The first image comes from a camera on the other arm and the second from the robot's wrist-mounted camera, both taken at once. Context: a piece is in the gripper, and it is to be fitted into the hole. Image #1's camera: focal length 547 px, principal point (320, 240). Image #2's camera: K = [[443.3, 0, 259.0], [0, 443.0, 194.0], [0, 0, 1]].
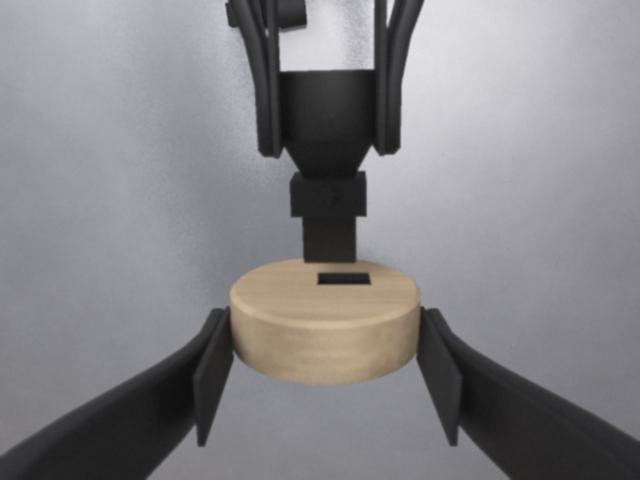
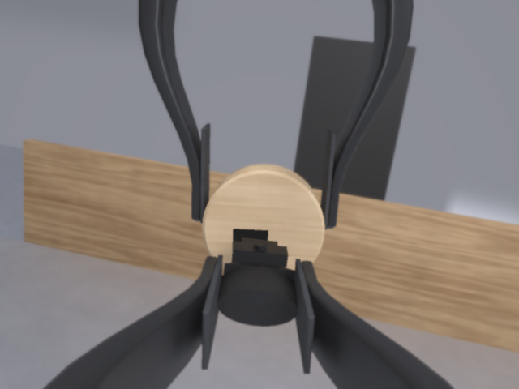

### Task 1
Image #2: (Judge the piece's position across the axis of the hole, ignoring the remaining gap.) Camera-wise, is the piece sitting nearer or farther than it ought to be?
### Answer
farther

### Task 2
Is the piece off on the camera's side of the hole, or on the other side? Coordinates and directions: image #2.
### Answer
the other side

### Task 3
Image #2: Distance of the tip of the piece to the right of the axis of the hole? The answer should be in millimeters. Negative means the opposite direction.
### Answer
+3.9

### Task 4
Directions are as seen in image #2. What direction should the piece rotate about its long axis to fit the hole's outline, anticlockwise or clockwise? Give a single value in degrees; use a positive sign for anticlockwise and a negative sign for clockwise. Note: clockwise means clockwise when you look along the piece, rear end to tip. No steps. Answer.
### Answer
+3

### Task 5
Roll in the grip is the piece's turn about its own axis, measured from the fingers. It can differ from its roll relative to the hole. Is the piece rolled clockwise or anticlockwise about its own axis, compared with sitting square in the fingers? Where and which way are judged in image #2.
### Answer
clockwise

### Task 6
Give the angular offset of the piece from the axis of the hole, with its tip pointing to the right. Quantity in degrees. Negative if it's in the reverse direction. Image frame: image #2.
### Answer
-1

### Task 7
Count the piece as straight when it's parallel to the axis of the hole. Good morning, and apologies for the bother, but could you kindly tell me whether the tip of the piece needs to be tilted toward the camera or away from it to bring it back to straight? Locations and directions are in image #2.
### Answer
Toward

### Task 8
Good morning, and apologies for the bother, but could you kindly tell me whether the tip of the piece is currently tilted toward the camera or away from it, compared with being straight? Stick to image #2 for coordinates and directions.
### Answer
Away
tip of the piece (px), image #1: (330, 257)
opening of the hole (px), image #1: (343, 278)
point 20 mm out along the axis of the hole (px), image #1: (344, 210)
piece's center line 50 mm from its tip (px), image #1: (327, 75)
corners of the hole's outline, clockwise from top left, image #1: (317, 272), (368, 272), (372, 285), (317, 285)
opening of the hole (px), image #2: (250, 241)
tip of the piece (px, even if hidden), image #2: (258, 250)
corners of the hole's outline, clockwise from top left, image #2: (232, 228), (268, 230), (267, 253), (232, 251)
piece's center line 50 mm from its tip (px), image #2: (257, 305)
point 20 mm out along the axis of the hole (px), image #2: (247, 259)
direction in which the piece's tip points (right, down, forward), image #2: [0.00, -0.22, 0.98]
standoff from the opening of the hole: 5.7 mm
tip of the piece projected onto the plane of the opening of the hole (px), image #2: (258, 245)
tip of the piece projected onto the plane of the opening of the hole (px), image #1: (330, 276)

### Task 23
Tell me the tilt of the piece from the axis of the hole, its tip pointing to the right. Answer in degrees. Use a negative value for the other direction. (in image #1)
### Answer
+1

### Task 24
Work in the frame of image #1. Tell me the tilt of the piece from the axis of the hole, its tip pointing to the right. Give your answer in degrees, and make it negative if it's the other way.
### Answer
+1
